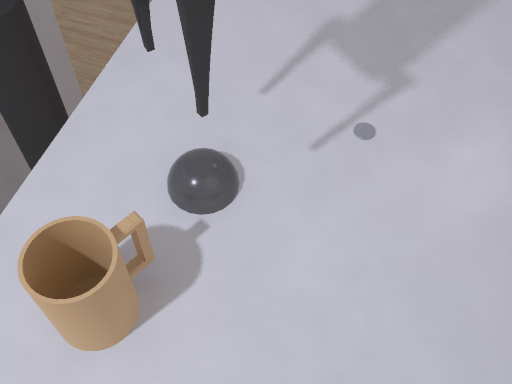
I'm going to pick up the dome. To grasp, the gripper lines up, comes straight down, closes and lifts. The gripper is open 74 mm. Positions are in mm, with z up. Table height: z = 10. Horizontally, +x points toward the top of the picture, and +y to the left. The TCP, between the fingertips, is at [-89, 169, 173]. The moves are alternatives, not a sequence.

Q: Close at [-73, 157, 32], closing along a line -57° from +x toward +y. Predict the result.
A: It slips out of the fingers as they lift.

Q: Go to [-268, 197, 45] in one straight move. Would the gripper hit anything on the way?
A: Yes

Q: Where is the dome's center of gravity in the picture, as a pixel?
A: [202, 176]

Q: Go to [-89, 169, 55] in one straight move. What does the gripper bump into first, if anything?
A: Nothing
